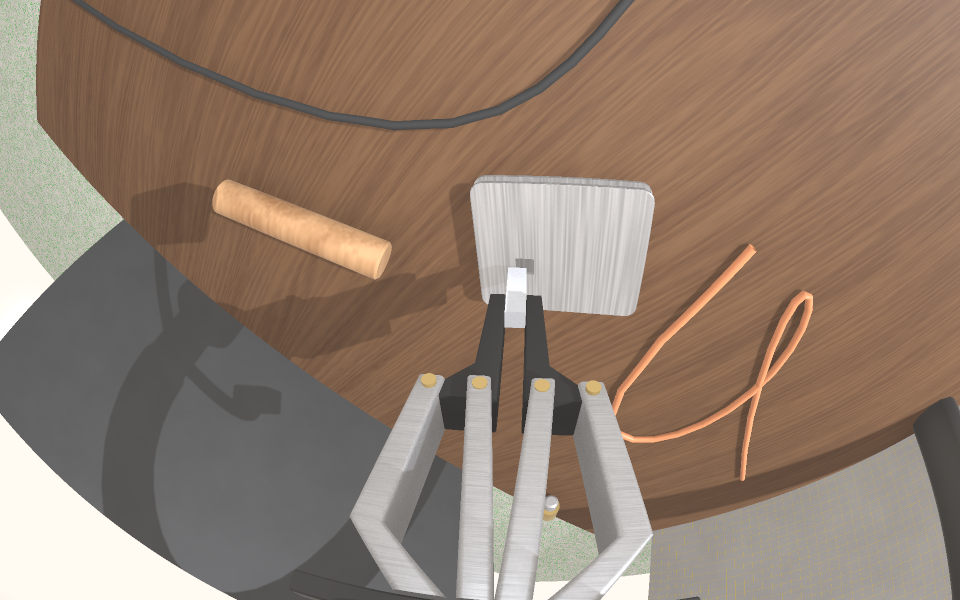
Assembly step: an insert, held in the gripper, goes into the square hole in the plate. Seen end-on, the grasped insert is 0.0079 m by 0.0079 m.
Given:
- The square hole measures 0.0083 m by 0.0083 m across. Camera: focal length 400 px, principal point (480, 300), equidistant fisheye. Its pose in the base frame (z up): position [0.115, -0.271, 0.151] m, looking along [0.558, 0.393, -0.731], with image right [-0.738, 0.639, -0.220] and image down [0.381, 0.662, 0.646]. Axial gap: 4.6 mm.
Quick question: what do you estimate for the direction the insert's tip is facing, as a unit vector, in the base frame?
[0.13, -0.04, -0.99]
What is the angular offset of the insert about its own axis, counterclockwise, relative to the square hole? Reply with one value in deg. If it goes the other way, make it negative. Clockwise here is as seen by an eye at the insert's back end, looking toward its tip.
-3
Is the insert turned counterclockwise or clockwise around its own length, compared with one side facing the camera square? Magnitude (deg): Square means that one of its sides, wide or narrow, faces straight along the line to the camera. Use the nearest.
counterclockwise, 1 degree
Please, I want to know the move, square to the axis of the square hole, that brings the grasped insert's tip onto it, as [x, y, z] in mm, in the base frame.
[-3.2, 0.3, 0.0]
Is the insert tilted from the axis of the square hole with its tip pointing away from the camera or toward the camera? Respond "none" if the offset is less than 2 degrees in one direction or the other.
away
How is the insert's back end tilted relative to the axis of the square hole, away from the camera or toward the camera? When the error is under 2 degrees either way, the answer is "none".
toward
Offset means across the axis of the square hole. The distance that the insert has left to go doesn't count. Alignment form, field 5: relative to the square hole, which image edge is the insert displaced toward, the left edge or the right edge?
Left edge
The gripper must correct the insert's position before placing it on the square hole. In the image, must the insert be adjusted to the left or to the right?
To the right
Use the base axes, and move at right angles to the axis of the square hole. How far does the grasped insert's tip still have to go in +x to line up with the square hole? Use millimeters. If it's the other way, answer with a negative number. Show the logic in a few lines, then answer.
Move right ≈ 2.4 mm, along [-0.67, 0.74, 0.00]
Move away from the camera ≈ -2.1 mm, along [0.74, 0.67, 0.00]
x: 2.4 × -0.67 + -2.1 × 0.74 = -3.2 mm
So: -3.2
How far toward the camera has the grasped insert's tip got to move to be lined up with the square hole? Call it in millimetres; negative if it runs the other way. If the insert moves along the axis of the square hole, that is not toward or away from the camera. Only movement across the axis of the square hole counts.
2.1
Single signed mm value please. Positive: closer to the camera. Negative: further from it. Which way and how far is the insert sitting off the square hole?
-2.1
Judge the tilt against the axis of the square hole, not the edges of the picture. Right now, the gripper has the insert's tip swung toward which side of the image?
Left
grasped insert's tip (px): (517, 275)
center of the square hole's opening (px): (524, 266)
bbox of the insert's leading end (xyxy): [508, 267, 526, 282]
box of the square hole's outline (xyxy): [515, 258, 534, 274]
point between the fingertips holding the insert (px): (515, 313)
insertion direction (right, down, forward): [0.22, -0.65, 0.73]
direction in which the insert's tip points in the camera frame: [0.10, -0.62, 0.78]
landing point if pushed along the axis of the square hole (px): (518, 269)
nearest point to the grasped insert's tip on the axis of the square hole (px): (523, 272)
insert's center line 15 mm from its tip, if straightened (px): (511, 297)
